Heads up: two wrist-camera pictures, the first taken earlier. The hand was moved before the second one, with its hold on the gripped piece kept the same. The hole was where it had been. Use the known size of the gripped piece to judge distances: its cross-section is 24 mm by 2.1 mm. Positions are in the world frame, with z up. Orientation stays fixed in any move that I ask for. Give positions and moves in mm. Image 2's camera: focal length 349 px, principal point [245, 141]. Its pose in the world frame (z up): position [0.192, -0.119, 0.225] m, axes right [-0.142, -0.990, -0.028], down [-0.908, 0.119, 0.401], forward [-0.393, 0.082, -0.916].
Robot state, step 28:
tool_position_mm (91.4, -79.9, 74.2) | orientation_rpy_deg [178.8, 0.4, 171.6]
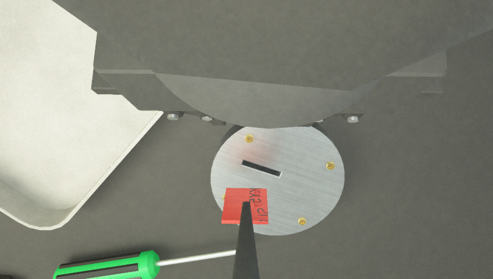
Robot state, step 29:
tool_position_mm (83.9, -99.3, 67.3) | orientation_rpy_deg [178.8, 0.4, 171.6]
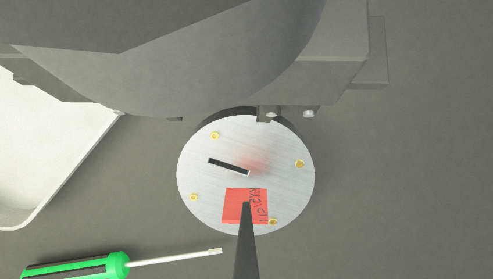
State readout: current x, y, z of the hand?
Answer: (83.9, -99.3, 67.3)
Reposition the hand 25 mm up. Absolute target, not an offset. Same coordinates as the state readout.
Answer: (83.9, -99.3, 92.3)
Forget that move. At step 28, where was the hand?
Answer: (91.4, -79.9, 74.2)
